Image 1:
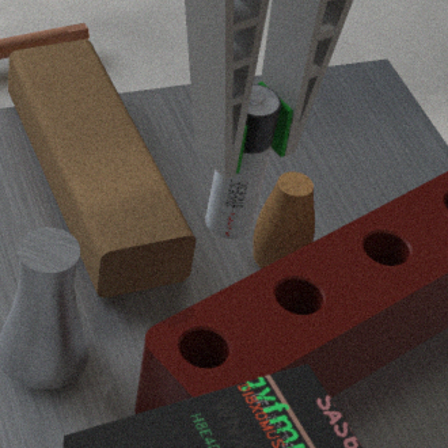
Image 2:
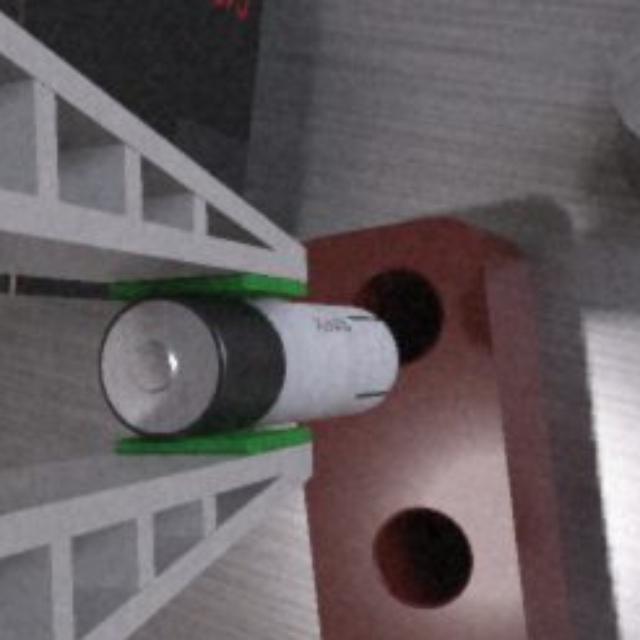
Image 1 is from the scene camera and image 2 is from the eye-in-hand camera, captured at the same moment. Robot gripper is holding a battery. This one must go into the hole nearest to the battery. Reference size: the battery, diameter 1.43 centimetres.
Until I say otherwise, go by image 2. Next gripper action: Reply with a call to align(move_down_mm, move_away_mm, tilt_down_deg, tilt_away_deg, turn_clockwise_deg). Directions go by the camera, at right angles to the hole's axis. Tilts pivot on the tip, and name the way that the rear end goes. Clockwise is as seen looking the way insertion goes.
align(-6.7, 8.2, 0, -2, 0)
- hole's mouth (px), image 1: [204, 347]
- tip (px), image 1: [228, 222]
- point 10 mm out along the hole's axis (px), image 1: [208, 327]
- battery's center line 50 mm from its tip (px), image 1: [256, 99]
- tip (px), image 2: [347, 360]
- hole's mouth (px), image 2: [393, 316]
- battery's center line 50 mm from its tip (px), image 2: [158, 367]
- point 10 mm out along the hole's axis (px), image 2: [375, 315]
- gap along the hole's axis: 46.6 mm
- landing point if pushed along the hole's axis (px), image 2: [439, 357]
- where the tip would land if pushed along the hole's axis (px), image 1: [209, 322]
